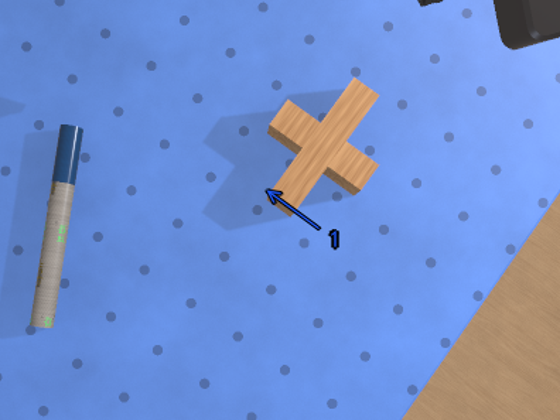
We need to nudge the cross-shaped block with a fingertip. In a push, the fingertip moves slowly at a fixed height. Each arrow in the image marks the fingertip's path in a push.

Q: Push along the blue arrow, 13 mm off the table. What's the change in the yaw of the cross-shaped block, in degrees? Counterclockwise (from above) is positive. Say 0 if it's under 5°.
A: -30
